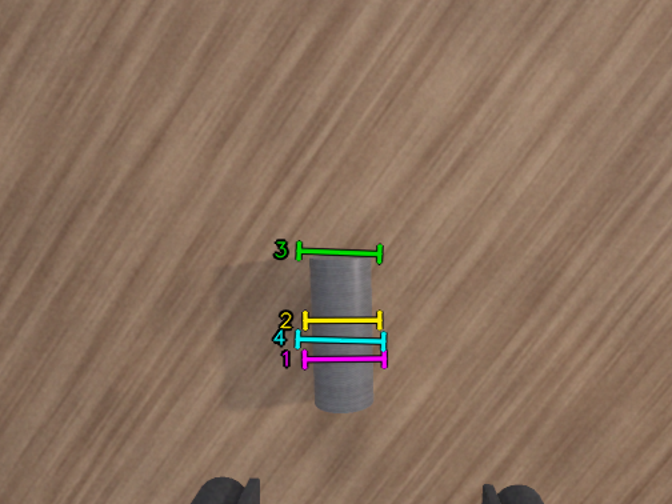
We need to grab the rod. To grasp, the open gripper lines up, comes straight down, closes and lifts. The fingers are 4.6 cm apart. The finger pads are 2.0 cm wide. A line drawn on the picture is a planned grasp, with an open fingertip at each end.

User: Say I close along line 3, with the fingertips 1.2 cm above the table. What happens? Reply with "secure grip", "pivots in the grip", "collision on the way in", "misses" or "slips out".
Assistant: secure grip
